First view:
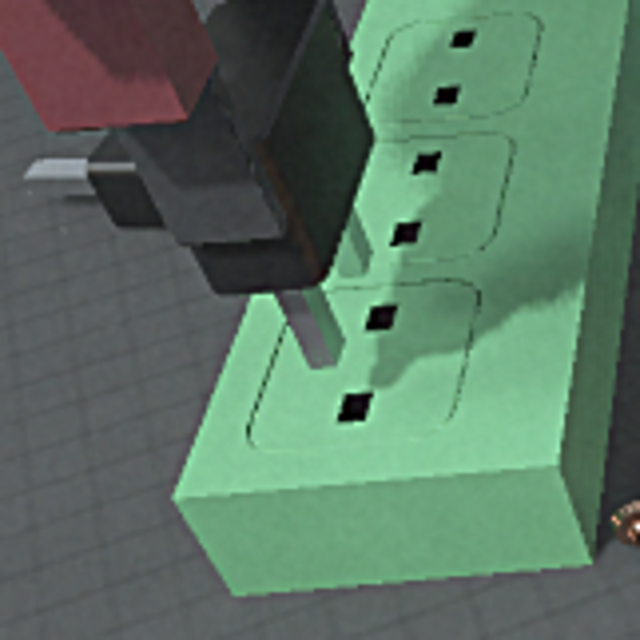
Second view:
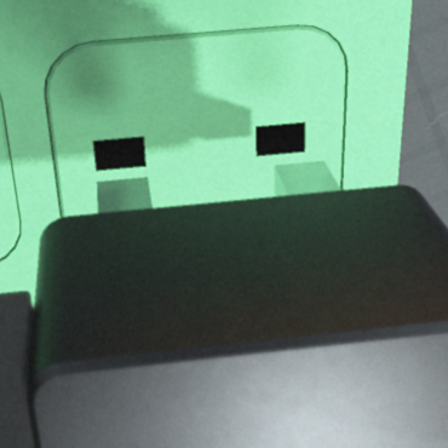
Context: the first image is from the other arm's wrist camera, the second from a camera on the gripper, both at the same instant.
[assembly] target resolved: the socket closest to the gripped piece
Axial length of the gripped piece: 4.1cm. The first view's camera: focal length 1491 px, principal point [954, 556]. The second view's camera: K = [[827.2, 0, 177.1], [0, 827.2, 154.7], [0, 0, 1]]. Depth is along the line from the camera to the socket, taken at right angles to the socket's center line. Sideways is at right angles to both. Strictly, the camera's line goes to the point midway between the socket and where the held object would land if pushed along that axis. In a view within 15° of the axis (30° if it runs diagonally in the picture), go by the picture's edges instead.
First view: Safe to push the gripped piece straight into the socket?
Yes. It's lined up and straight, so push it straight in.
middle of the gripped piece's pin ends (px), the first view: [344, 311]
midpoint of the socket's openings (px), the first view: [368, 361]
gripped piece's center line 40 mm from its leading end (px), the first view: [238, 76]
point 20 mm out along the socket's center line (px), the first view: [322, 258]
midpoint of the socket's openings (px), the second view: [200, 146]
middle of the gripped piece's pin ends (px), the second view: [211, 183]
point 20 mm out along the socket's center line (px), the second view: [223, 221]
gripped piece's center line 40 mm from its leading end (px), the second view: [280, 412]
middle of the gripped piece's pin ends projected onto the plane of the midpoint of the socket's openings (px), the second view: [200, 148]
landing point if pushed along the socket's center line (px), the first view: [366, 361]
